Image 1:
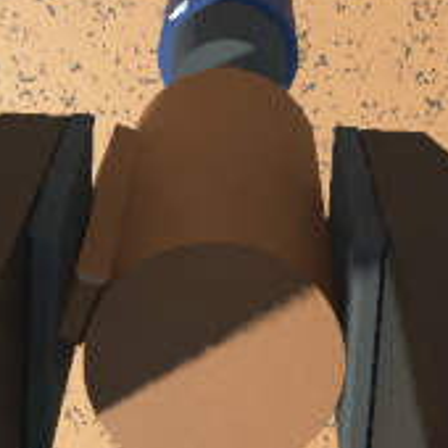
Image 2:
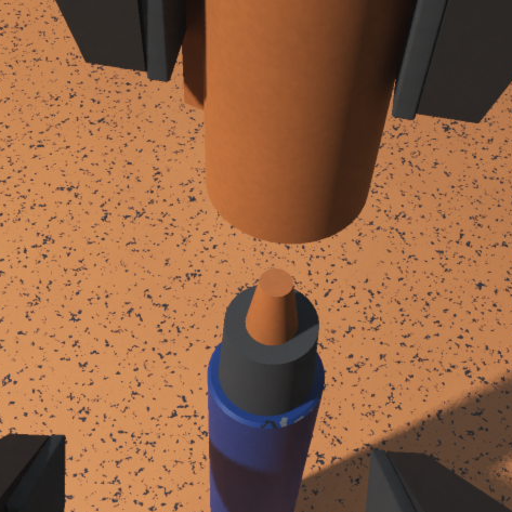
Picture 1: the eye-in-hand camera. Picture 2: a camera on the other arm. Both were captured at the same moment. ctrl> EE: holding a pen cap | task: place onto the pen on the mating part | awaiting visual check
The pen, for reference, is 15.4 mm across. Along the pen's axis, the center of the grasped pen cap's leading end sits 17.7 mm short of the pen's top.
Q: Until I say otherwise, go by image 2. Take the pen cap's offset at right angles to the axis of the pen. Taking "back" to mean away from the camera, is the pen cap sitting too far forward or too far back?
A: too far back
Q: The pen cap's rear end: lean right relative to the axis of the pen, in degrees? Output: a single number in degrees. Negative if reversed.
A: 0
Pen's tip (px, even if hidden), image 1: [225, 122]
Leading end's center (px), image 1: [223, 157]
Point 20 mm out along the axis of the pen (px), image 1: [223, 188]
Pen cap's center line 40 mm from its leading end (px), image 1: [214, 351]
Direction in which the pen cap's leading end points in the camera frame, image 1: [-0.03, -0.20, 0.98]
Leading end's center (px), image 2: [287, 180]
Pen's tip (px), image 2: [276, 282]
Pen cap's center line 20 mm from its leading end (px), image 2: [301, 41]
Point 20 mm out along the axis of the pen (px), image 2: [286, 183]
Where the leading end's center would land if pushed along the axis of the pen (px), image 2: [277, 267]
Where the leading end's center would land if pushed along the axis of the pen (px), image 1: [225, 101]
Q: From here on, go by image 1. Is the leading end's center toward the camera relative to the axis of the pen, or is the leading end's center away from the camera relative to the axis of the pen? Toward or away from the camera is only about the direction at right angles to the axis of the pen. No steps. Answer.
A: Toward
